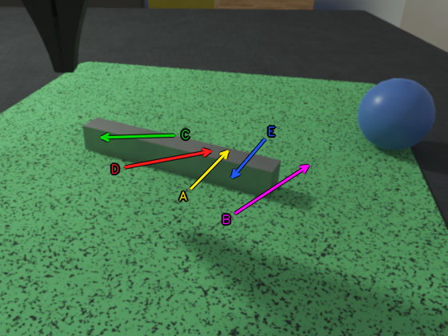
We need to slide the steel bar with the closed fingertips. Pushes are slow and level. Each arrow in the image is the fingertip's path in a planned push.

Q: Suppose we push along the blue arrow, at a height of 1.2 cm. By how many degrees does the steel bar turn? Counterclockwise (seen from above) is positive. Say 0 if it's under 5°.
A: -18
